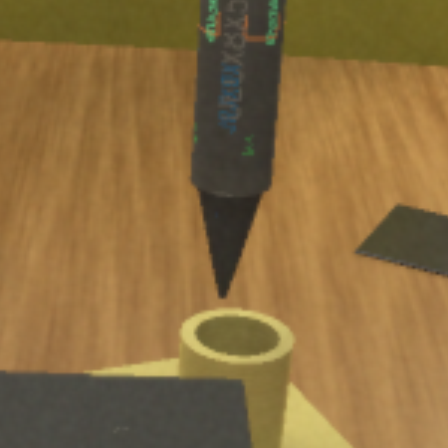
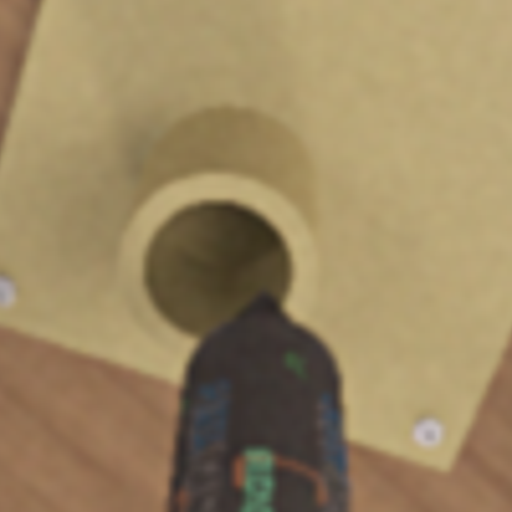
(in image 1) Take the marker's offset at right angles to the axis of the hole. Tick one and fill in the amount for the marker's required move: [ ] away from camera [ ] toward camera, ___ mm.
Toward camera, 4.4 mm
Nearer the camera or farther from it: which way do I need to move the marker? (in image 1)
Nearer the camera.
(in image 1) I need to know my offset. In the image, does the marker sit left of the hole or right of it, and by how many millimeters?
Left of it, 4.1 mm
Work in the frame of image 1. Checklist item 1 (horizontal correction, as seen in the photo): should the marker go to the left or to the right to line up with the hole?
Right
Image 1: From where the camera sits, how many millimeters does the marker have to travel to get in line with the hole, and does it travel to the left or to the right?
4.1 mm, to the right
